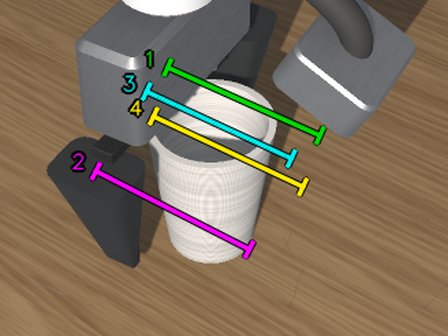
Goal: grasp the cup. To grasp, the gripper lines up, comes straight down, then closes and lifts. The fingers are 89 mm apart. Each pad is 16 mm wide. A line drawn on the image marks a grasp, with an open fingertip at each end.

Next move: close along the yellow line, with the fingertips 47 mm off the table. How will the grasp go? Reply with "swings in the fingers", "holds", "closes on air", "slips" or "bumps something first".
holds
